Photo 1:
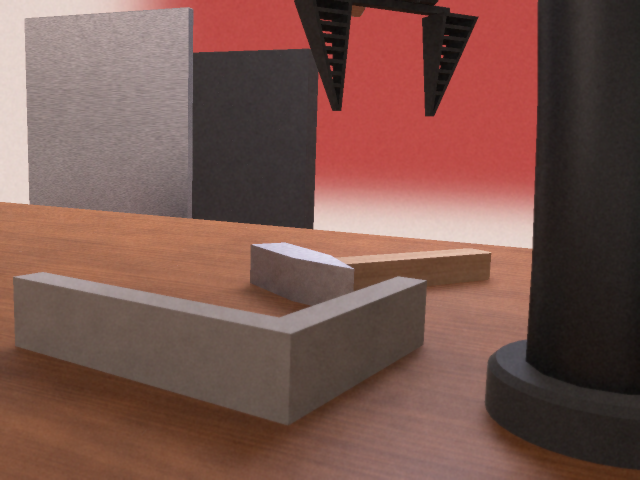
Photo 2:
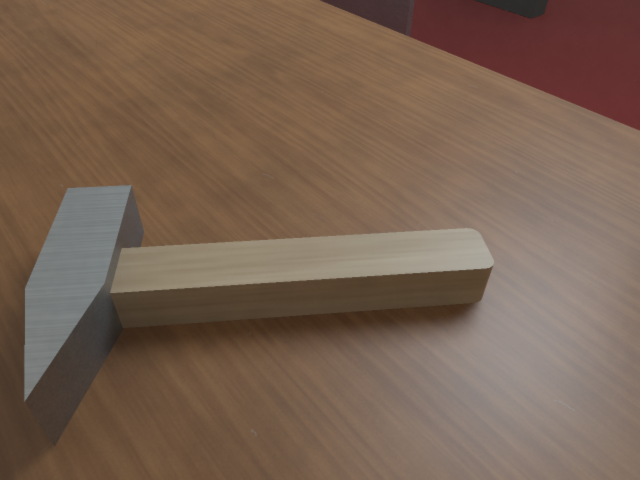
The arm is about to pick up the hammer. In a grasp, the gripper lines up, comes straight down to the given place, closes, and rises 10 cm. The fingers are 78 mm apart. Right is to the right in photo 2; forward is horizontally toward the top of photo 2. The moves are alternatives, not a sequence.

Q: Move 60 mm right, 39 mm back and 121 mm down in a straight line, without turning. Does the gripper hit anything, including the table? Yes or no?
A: Yes

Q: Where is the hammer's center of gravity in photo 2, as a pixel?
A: (106, 277)

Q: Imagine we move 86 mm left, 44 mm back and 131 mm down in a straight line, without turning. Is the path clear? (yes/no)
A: no
